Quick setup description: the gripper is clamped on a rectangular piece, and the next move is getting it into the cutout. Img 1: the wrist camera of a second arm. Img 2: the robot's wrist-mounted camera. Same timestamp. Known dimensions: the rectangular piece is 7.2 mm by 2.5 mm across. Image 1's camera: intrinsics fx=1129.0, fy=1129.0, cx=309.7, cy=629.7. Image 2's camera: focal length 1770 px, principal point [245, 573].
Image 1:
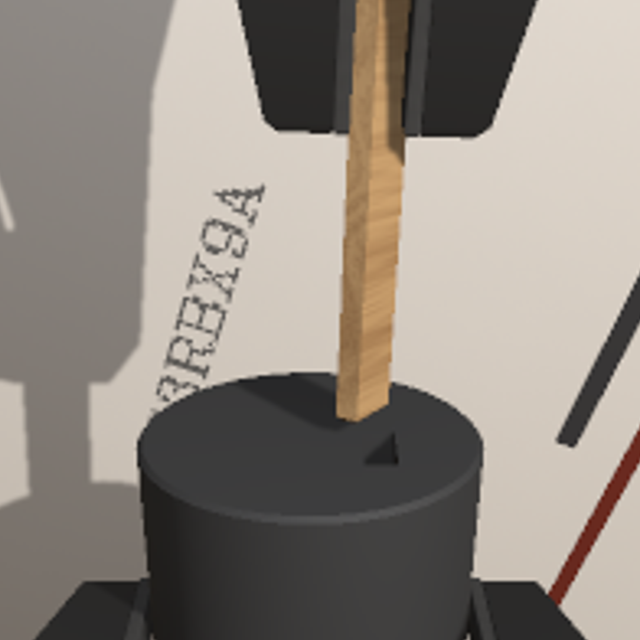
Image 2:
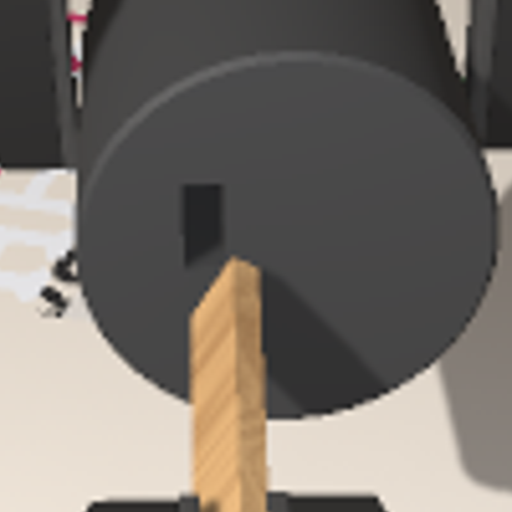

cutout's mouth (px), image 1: [379, 448]
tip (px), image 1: [362, 413]
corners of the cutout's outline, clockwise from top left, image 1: [361, 431], [394, 431], [399, 465], [364, 465]
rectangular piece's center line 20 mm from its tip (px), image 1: [373, 220]
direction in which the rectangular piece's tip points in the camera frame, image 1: [-0.03, 0.87, 0.50]
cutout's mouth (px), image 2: [203, 226]
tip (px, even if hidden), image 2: [224, 288]
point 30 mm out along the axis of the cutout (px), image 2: [217, 442]
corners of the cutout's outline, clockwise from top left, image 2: [180, 184], [222, 183], [225, 266], [184, 268]
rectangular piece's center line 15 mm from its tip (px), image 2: [227, 402]
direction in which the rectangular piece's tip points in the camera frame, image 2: [-0.02, -0.73, 0.68]
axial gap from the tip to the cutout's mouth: 1.5 mm
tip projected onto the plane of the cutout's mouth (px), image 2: [224, 279]
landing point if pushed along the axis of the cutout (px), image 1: [362, 426]

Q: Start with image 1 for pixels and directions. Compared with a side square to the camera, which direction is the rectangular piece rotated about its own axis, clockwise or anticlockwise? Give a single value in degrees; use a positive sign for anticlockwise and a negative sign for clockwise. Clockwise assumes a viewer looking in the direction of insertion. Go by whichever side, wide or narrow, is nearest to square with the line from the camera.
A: -27

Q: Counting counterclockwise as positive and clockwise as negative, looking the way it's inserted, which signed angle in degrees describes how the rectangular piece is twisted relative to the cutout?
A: -31°

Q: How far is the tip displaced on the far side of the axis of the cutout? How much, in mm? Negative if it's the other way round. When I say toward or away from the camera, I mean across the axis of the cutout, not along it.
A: 5.3

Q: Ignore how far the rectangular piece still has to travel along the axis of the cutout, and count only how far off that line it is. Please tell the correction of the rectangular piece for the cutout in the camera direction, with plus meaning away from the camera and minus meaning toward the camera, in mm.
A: -5.3 mm

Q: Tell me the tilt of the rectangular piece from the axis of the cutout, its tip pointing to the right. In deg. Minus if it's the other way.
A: -1

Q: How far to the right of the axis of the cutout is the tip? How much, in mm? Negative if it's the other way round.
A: -2.0

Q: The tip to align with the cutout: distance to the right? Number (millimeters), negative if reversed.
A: 2.0

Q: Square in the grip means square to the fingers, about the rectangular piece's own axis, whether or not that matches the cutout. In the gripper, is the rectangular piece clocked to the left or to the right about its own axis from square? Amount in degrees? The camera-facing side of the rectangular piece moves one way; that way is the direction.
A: 31 degrees left

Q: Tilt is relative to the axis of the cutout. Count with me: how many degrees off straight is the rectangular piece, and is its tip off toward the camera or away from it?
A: 5 degrees, toward the camera.

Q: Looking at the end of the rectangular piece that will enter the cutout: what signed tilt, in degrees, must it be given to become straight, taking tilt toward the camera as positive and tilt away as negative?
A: -5°
